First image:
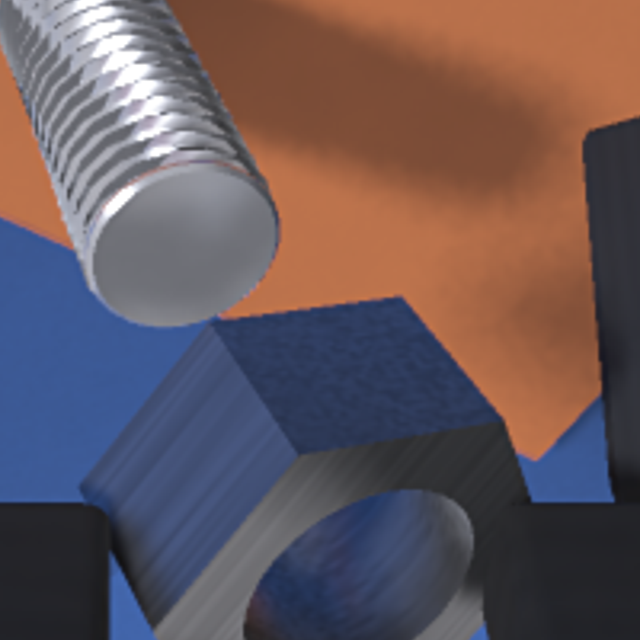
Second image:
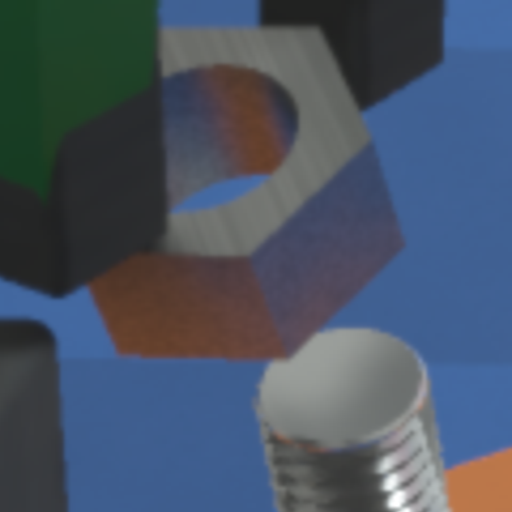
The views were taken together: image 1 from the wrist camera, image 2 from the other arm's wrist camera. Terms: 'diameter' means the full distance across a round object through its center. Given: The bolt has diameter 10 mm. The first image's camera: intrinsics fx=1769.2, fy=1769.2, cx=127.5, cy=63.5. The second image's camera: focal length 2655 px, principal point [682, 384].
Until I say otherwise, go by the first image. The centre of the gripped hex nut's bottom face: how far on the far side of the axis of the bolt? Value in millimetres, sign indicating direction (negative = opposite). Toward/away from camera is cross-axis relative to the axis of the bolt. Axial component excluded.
4.3

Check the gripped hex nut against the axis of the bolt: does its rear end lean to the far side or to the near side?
far side

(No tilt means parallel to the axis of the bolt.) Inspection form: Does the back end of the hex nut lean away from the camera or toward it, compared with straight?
The back end leans 4° away from the camera.

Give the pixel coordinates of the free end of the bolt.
[185, 250]

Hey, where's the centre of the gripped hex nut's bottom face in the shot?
[269, 449]

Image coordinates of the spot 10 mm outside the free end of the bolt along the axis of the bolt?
[247, 389]

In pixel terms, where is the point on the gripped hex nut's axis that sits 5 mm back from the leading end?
[321, 528]

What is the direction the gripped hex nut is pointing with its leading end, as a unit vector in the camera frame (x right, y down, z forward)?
[-0.37, -0.50, 0.78]

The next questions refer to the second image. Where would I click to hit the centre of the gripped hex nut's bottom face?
[240, 246]

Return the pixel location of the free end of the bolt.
[341, 383]

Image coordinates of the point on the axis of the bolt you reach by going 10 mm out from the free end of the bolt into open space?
[316, 249]

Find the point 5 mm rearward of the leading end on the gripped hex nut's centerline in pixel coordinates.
[216, 183]

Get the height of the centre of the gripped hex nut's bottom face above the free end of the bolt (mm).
9.6 mm

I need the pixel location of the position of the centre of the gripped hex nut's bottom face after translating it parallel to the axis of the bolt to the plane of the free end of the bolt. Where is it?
[267, 374]

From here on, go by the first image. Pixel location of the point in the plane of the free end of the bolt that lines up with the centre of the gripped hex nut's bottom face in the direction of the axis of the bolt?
[209, 314]

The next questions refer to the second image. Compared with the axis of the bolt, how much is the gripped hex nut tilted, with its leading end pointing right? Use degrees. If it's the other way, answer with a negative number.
6

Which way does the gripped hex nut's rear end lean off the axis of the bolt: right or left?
left

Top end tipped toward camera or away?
toward
